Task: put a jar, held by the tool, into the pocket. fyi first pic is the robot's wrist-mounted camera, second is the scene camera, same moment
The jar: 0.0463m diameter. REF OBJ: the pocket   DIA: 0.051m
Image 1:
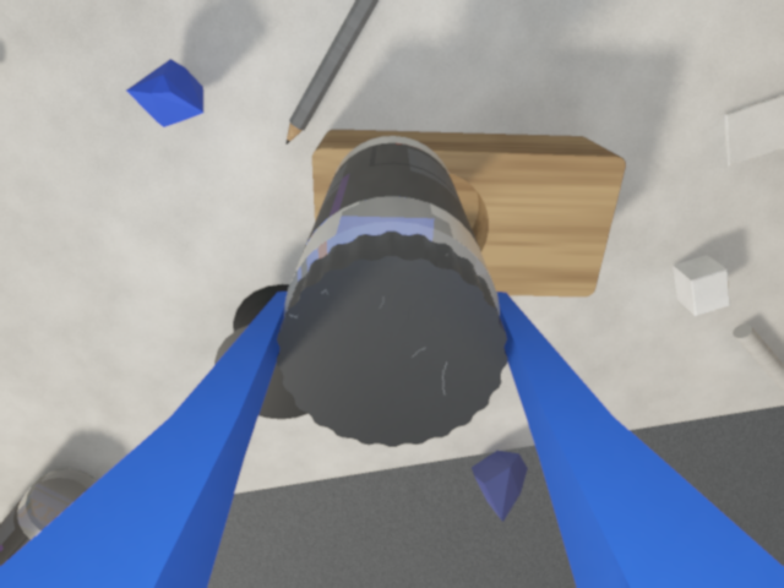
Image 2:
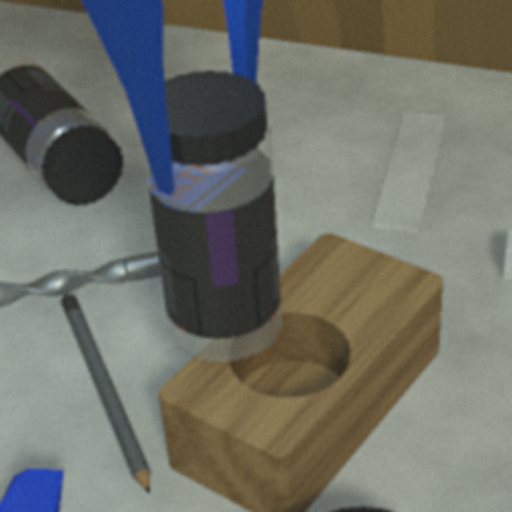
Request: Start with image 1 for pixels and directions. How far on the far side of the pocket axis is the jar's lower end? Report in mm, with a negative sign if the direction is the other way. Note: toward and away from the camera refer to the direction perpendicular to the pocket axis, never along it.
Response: -22
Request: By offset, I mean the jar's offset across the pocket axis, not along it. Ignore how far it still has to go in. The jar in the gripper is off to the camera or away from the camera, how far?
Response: To the camera, 22 mm.
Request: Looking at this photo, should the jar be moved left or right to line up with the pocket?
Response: It should be moved right.
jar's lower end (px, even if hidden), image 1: (392, 198)
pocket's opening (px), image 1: (429, 229)
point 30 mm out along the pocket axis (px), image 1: (434, 257)
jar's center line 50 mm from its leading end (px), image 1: (392, 249)
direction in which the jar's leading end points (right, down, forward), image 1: [0.00, -0.47, 0.88]
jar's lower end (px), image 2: (225, 325)
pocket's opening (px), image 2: (289, 353)
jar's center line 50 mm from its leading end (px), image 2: (215, 227)
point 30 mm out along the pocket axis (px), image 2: (286, 298)
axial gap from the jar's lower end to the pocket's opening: 19 mm
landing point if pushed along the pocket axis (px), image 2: (229, 359)
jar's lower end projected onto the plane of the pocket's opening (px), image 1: (392, 184)
